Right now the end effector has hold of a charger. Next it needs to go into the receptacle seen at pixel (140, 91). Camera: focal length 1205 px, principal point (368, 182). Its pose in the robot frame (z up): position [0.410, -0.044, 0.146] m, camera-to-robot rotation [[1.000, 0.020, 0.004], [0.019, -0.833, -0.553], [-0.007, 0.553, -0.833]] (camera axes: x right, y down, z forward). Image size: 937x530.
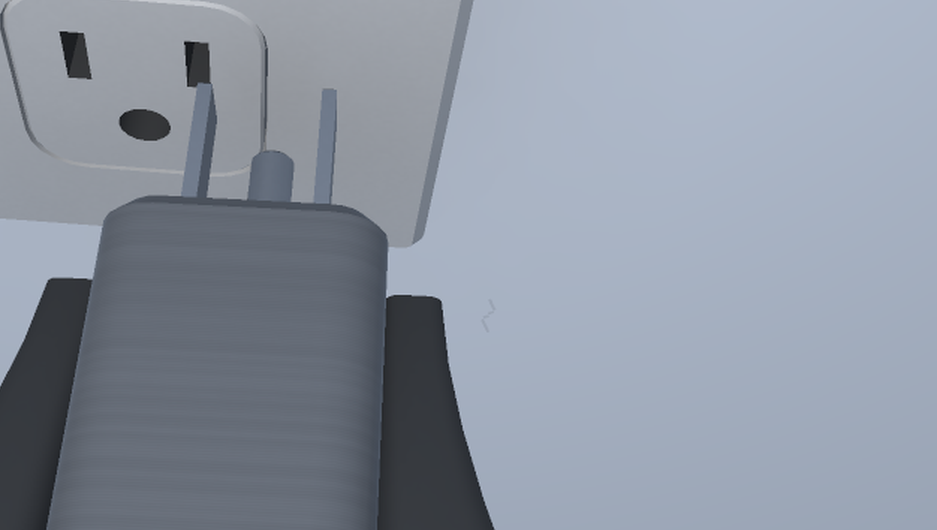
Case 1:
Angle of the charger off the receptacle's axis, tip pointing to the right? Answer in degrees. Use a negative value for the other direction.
0
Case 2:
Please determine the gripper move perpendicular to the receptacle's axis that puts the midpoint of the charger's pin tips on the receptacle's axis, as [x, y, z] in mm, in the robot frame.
[-14.3, 1.8, 0.3]
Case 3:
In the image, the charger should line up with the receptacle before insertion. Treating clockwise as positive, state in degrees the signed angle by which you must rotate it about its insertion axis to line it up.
+3°
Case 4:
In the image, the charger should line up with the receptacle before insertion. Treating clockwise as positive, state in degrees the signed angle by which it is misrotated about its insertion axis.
-3°
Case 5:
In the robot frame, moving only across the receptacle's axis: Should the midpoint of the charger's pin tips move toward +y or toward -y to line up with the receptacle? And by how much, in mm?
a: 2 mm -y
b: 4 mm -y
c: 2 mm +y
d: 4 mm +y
c
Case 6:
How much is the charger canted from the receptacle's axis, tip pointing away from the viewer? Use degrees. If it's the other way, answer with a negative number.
-3
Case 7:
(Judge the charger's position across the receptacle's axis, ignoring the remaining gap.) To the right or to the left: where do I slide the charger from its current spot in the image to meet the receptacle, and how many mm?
To the left, 14 mm
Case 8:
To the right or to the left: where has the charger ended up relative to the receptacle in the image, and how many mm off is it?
To the right, 14 mm
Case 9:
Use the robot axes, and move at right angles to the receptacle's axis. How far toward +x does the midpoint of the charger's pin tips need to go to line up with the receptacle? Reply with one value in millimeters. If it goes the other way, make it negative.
-14
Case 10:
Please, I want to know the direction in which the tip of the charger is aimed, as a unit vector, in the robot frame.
[0.03, 0.41, -0.91]
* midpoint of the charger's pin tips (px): (271, 129)
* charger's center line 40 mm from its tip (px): (232, 495)
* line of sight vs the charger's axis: 56°
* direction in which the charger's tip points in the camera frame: [0.04, -0.85, 0.53]
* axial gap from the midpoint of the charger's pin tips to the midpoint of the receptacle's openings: 3 mm
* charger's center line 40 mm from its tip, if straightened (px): (232, 486)
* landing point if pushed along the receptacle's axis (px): (273, 107)
